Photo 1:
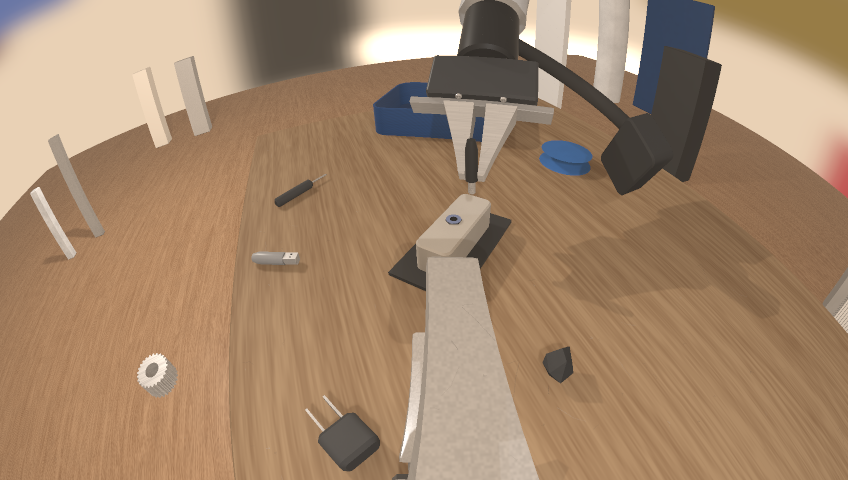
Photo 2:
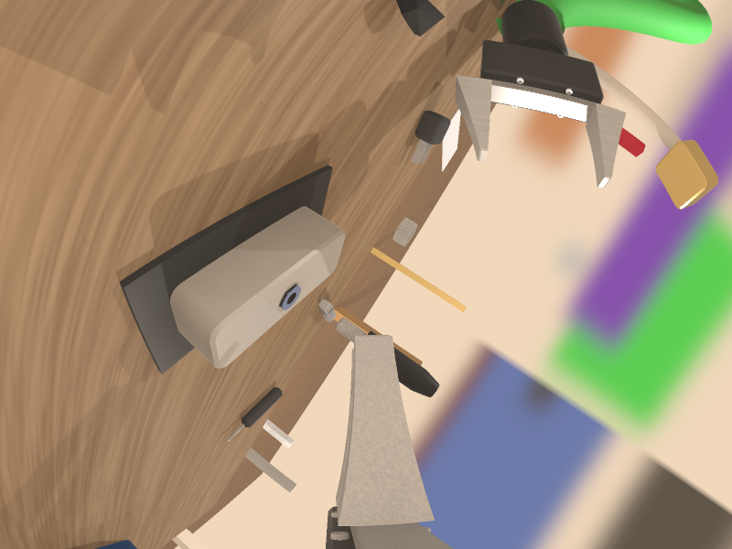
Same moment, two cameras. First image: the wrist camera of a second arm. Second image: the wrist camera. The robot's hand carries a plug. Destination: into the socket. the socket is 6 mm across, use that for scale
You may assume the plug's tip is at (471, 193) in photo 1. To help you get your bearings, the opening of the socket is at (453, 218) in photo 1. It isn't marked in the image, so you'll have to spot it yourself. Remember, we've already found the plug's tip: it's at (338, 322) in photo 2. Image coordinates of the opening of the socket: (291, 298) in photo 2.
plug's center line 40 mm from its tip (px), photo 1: (471, 142)
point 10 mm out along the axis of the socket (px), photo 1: (453, 208)
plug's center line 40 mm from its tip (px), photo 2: (430, 388)
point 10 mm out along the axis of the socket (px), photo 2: (310, 312)
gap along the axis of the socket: 24.7 mm
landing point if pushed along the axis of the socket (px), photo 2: (286, 284)
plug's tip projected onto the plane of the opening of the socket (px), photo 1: (470, 220)

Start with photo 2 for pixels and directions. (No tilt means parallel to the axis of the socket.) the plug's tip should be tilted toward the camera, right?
no

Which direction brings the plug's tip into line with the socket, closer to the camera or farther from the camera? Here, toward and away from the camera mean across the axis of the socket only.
farther

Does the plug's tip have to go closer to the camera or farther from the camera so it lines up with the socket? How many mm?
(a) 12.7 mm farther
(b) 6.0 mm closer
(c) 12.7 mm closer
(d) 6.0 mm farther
a

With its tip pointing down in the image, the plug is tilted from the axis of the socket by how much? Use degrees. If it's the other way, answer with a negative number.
-1

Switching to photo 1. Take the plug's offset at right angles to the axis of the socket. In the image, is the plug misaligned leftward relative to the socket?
No

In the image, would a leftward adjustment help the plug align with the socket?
Yes
